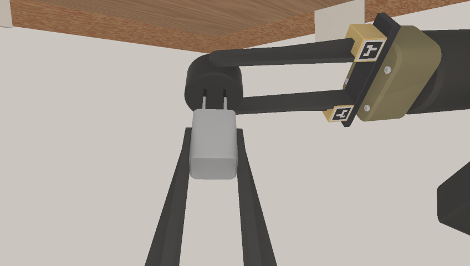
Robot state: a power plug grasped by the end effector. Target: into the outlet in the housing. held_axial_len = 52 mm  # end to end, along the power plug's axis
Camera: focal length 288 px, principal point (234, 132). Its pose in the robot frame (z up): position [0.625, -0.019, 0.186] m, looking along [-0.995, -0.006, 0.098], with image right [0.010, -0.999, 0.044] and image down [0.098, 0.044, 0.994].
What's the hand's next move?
It's lined up and straight, so slide it straight in.

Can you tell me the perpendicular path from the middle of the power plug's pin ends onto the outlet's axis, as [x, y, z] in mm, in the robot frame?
[0.0, 0.0, 0.0]

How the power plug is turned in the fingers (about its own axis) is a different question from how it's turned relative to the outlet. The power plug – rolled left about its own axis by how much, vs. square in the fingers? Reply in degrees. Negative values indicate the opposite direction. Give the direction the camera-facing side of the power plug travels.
0

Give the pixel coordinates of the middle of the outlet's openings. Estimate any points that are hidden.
(214, 93)

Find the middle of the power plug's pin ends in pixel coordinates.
(214, 100)

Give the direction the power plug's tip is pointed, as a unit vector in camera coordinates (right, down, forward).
[-0.04, -0.72, 0.69]

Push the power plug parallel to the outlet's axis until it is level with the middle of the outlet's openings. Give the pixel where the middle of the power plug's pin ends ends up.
(214, 93)

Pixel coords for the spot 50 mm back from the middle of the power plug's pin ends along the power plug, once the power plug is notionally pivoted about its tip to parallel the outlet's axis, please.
(213, 165)
